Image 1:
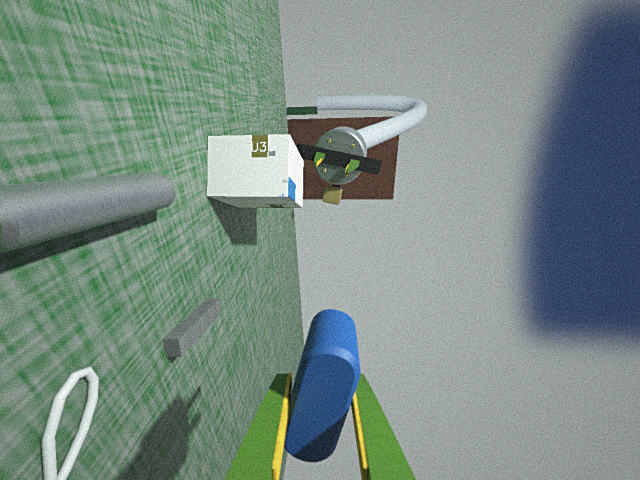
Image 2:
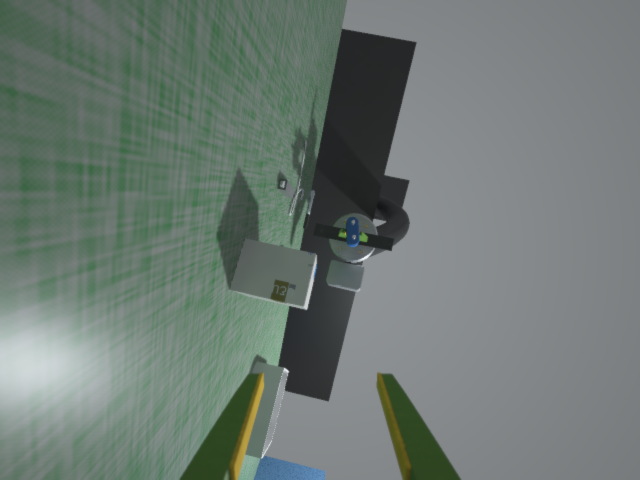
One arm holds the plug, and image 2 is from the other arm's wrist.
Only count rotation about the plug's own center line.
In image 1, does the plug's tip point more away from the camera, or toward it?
Away
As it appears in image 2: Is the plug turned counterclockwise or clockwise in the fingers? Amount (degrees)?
Counterclockwise, 15°
